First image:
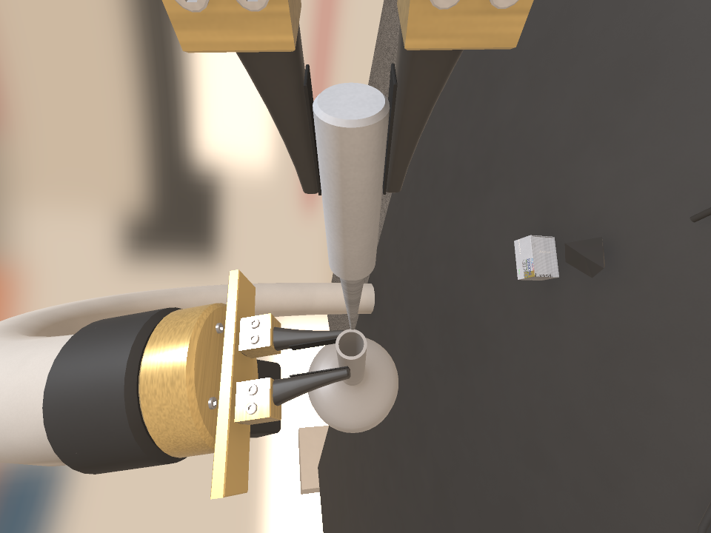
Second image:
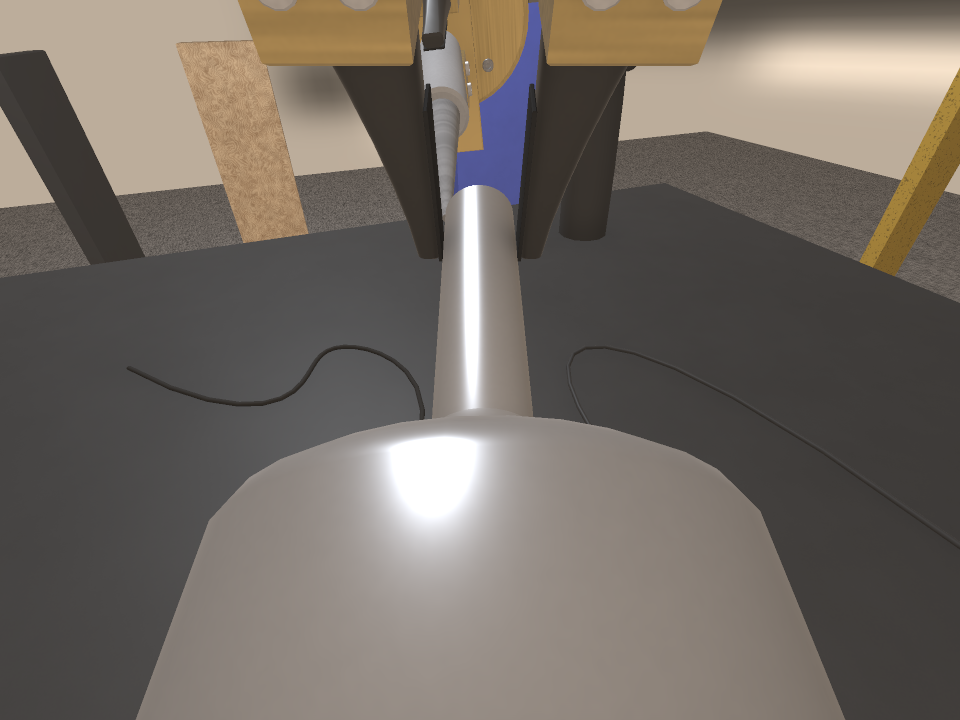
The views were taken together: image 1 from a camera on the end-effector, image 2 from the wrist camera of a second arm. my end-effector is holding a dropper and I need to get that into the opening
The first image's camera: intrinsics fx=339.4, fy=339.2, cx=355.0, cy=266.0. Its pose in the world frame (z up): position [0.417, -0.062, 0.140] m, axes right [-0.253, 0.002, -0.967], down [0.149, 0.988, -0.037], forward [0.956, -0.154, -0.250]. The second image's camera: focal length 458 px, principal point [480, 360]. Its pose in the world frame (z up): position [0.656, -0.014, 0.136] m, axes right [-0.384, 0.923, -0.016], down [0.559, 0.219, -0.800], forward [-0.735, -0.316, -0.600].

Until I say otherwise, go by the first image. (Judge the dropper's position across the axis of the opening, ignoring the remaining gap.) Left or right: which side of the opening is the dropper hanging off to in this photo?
right
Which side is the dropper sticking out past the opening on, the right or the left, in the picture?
right
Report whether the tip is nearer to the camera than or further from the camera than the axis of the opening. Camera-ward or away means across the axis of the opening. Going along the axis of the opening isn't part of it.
Further
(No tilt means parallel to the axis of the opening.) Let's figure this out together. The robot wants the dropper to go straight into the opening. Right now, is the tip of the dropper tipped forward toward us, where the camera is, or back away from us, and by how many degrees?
Forward toward us, 3 degrees.
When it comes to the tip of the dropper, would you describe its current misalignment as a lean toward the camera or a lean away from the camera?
Toward
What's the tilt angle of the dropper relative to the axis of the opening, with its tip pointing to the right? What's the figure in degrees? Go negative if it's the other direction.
-1
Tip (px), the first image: [352, 327]
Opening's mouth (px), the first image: [351, 344]
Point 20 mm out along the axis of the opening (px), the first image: [350, 327]
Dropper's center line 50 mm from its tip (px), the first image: [352, 265]
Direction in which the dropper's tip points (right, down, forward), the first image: [0.00, 0.57, 0.82]
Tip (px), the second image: [446, 218]
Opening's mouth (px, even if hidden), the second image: [479, 216]
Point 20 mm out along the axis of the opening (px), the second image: [478, 168]
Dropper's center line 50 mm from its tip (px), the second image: [442, 119]
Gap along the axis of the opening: 1.6 mm
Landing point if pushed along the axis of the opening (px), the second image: [446, 222]
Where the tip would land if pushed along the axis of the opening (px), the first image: [352, 329]
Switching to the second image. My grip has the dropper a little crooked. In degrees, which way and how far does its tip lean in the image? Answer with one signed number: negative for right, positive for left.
-3°
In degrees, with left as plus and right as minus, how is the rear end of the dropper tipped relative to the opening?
+3°
